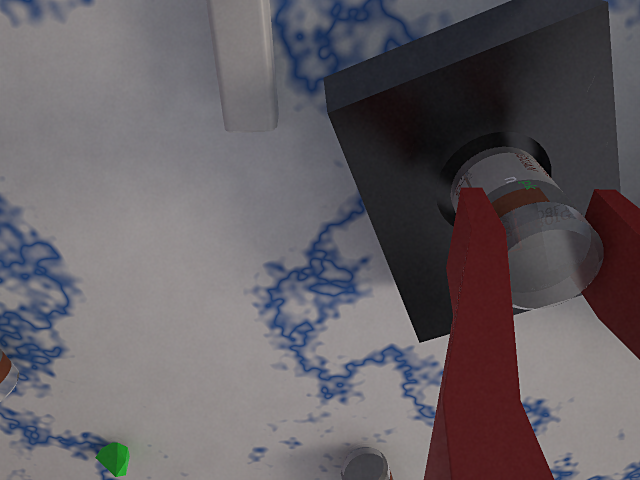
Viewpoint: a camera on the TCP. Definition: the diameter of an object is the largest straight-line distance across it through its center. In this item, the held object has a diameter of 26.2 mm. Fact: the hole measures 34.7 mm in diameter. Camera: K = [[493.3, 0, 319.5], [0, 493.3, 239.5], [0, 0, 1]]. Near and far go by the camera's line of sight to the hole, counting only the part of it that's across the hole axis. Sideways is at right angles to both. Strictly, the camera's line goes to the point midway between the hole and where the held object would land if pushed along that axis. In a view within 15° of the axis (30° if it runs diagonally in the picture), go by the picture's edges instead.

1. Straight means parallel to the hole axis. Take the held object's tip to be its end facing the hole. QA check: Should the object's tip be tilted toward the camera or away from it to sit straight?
The tip should be tilted 2° toward the camera.
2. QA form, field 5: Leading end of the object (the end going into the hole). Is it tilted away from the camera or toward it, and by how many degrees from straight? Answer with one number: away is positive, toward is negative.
2°
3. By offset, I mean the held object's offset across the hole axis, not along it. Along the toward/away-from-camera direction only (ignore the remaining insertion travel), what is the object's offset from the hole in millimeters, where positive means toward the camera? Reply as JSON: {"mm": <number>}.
{"mm": 2}
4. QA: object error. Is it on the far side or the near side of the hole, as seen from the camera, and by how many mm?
Near side, 2 mm
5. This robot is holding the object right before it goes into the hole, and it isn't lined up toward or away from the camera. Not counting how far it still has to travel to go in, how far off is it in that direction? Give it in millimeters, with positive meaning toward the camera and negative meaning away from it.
+2 mm
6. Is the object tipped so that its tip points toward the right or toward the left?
Its tip points toward the right.
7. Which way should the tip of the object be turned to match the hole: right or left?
Left
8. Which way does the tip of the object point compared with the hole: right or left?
Right
